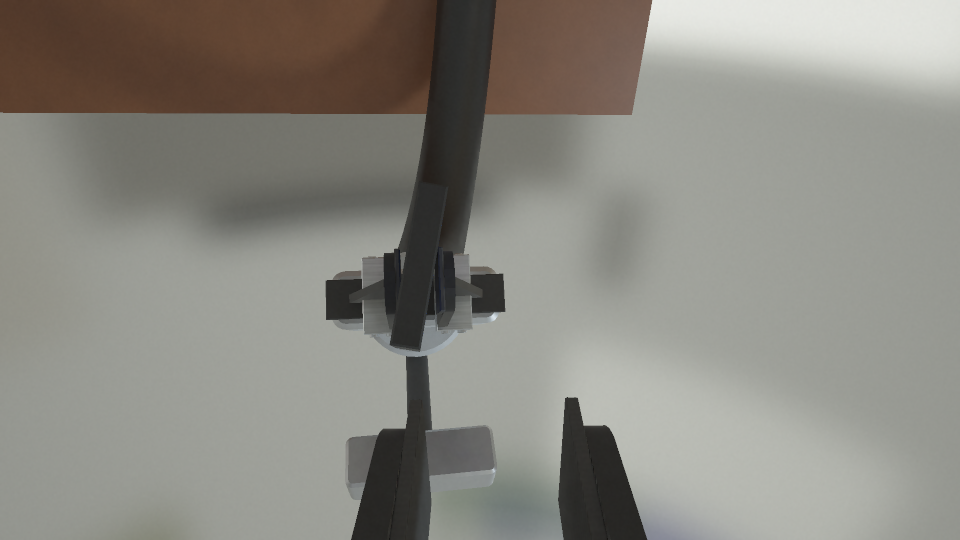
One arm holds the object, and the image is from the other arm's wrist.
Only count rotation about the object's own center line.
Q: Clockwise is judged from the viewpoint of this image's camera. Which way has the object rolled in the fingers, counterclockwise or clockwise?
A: clockwise
